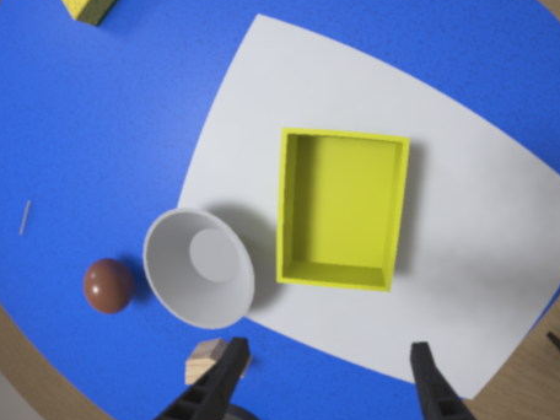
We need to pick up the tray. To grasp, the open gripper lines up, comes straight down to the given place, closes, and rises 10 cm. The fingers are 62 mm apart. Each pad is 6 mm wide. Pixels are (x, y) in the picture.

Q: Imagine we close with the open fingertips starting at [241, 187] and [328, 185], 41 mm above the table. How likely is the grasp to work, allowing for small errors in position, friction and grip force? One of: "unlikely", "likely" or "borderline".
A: borderline
